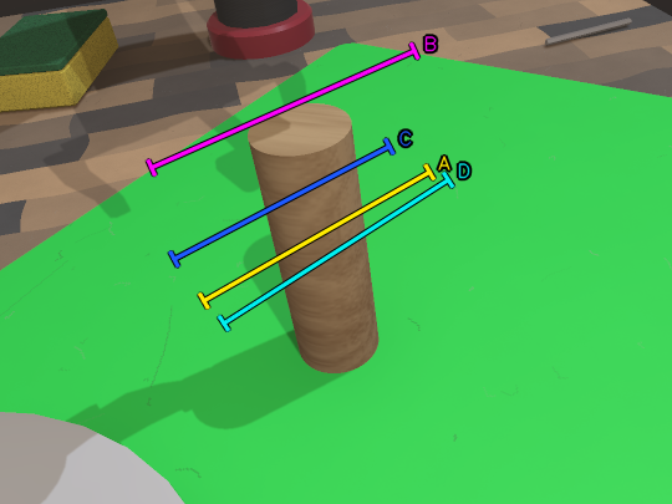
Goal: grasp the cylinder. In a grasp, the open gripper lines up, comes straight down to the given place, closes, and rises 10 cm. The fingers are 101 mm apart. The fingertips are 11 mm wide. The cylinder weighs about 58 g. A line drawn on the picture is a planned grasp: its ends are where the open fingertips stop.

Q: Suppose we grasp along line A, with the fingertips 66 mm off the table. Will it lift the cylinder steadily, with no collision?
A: Yes
